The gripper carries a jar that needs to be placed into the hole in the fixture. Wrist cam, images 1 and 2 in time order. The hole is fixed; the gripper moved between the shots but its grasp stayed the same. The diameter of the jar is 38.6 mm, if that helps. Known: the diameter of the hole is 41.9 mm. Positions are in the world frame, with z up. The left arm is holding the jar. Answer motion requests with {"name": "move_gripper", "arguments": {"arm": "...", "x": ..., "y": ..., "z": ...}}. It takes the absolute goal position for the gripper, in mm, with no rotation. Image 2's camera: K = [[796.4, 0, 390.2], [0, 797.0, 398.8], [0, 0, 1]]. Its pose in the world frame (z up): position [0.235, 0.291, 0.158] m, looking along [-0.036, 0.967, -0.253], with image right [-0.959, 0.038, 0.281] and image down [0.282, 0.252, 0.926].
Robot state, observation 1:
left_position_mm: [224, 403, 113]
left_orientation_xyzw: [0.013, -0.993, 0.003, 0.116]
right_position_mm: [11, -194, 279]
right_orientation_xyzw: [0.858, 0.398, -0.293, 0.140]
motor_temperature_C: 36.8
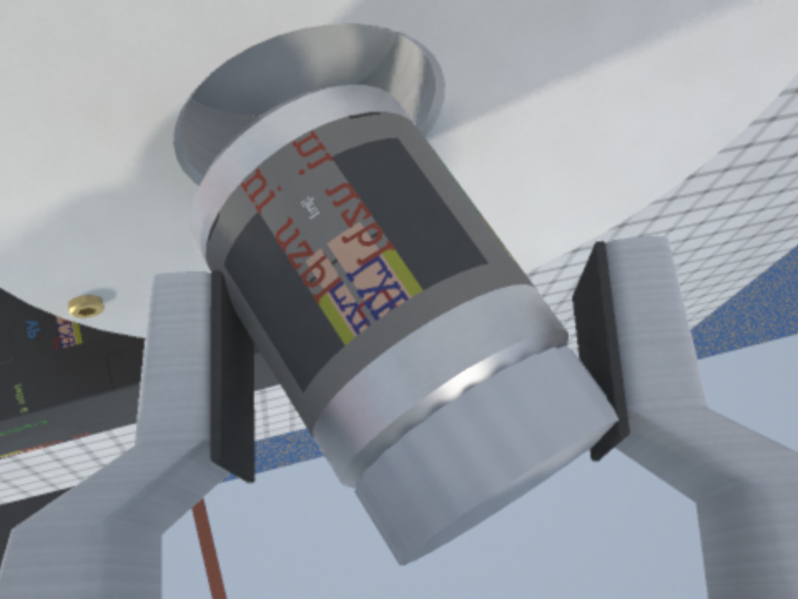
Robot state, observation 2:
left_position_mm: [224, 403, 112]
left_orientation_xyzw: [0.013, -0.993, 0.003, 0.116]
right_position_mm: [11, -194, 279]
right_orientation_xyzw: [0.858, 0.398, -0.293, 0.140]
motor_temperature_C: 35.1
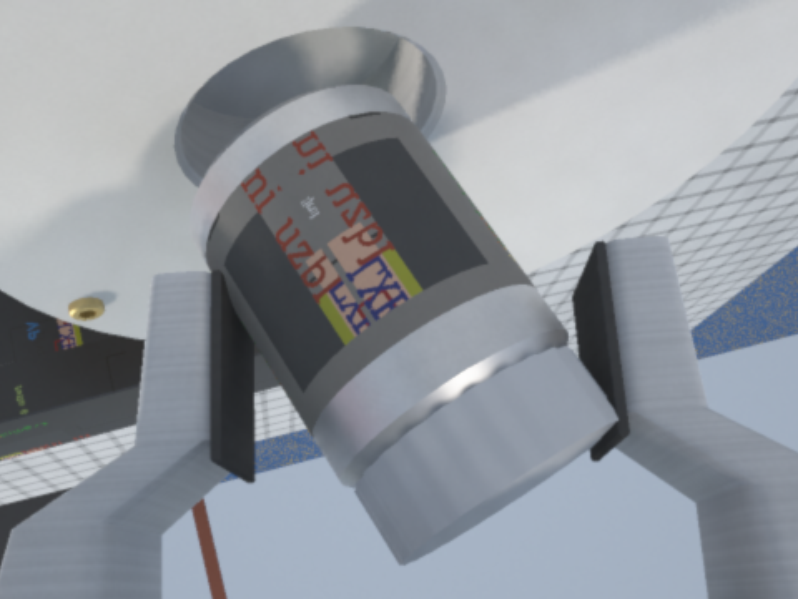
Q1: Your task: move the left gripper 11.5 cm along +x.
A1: {"name": "move_gripper", "arguments": {"arm": "left", "x": 339, "y": 403, "z": 112}}
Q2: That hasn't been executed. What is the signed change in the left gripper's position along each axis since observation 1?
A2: [0, 0, -1]
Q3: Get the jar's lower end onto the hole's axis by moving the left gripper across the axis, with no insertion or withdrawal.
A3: {"name": "move_gripper", "arguments": {"arm": "left", "x": 219, "y": 403, "z": 112}}
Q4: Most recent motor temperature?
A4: 35.1 C
